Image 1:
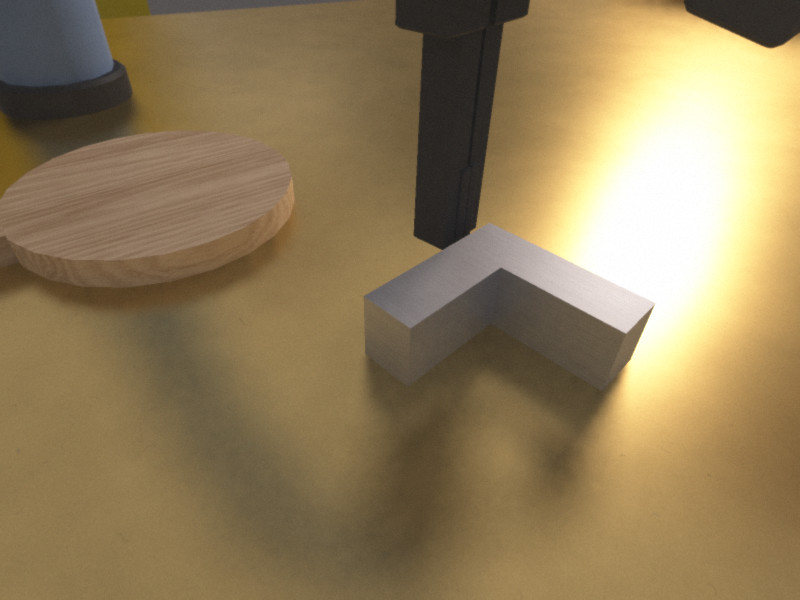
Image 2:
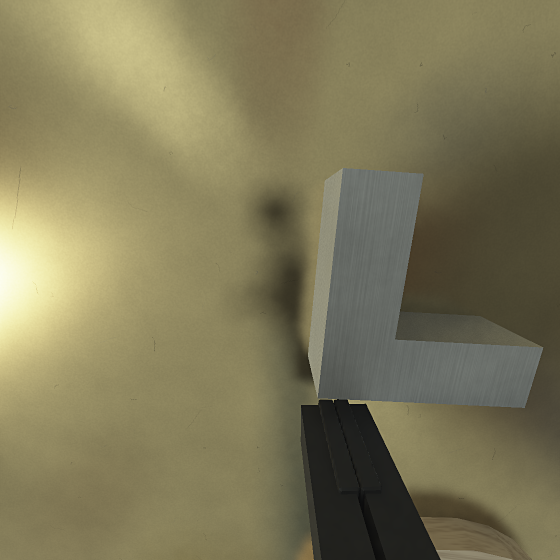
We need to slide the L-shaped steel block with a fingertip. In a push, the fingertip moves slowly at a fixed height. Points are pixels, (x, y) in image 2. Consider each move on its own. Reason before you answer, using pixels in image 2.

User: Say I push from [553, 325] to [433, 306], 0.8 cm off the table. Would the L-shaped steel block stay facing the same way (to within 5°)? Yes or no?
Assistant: Center of mass: [388, 313]
Looking along the push, its line passes 0.4 cm right of the center of mass.
That leaves almost no lever to turn it.
Answer: Yes

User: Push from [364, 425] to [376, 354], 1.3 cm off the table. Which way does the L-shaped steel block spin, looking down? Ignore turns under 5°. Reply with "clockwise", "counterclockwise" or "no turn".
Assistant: Center of mass: [388, 313]
Looking along the push, its line passes 0.2 cm left of the center of mass.
That leaves almost no lever to turn it.
Answer: no turn
